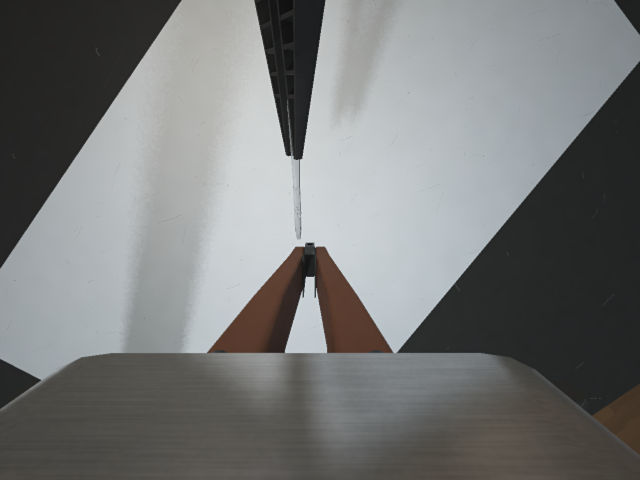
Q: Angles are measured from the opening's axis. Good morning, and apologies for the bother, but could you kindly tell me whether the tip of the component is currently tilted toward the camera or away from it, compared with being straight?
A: Away
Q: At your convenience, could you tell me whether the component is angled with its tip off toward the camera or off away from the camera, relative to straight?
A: Away
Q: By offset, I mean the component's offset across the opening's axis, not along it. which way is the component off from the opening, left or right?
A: left
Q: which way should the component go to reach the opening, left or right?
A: right
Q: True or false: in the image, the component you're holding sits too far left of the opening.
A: True
